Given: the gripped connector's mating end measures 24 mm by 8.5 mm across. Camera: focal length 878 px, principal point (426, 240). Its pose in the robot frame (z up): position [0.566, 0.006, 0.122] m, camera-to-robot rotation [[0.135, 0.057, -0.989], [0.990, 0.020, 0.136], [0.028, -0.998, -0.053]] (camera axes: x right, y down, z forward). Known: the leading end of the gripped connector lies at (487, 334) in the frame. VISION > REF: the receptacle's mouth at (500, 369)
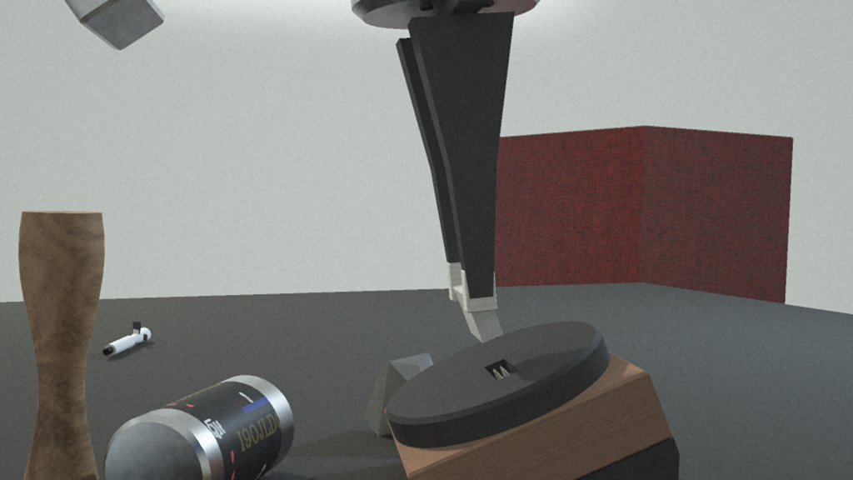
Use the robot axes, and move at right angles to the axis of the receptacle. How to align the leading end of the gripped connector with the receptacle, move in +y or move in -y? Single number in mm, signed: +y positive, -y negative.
0
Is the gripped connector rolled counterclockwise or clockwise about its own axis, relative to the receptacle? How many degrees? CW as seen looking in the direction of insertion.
0°
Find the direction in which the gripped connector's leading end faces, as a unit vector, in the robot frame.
[0.00, 0.39, -0.92]
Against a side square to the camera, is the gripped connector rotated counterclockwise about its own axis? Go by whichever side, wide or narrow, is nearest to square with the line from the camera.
yes
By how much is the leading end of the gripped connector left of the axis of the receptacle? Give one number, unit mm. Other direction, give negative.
0
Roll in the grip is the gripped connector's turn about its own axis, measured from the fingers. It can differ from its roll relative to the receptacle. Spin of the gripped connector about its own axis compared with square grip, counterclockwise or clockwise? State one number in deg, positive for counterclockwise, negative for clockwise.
0
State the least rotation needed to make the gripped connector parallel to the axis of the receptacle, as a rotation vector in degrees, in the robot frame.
[0, 0, 0]
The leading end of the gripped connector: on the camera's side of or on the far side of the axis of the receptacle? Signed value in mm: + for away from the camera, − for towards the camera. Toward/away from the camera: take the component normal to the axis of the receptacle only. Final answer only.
0
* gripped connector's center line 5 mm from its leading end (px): (482, 322)
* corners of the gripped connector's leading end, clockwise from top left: (471, 333), (490, 325), (504, 335), (483, 343)
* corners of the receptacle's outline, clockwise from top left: (483, 367), (504, 358), (518, 370), (496, 380)
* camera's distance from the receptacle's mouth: 34.7 cm
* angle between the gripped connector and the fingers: 17°
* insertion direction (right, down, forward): [0.36, 0.93, 0.10]
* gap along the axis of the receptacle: 15 mm
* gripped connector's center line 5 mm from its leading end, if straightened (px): (482, 322)
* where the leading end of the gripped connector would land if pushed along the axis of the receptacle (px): (500, 369)
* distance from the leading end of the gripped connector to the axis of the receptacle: 0 mm
